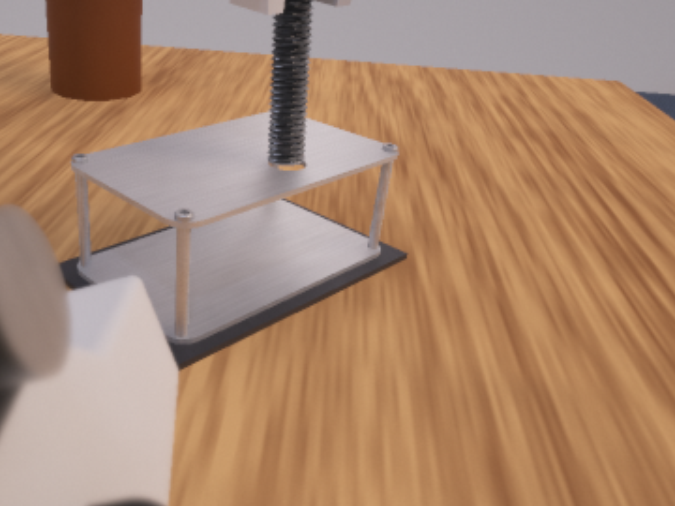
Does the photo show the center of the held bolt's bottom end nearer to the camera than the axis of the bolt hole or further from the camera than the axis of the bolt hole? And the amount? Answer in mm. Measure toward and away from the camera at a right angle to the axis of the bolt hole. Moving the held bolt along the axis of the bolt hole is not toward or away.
Unclear from this view: probably between 6 mm nearer and 4 mm further. A closer look or another angle would help.
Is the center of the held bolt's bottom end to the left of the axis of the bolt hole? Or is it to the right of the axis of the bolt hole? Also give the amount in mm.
left, 1 mm
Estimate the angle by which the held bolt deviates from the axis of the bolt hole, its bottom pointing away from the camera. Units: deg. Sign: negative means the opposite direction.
-3
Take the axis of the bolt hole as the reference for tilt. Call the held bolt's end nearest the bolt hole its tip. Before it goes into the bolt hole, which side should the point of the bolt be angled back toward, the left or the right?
It should be angled back toward the left.
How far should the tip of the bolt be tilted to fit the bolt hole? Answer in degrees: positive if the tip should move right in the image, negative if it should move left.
-3°
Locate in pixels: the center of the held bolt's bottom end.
(285, 160)
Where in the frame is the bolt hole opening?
(287, 163)
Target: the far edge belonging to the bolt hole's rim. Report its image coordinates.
(287, 156)
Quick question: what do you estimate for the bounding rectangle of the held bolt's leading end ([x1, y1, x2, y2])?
[268, 155, 303, 165]
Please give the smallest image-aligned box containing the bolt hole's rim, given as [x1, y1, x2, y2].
[267, 156, 306, 170]
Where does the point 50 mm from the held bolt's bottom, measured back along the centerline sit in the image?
(291, 37)
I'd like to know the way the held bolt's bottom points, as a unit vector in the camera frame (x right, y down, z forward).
[0.01, 0.90, 0.43]
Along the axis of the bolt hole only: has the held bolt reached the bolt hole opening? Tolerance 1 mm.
yes
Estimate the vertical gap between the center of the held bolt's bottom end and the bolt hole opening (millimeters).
1 mm
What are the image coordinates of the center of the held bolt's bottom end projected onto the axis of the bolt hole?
(287, 161)
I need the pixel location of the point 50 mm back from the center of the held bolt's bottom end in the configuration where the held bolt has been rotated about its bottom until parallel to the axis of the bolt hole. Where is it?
(298, 38)
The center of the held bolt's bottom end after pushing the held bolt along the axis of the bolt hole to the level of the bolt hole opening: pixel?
(285, 162)
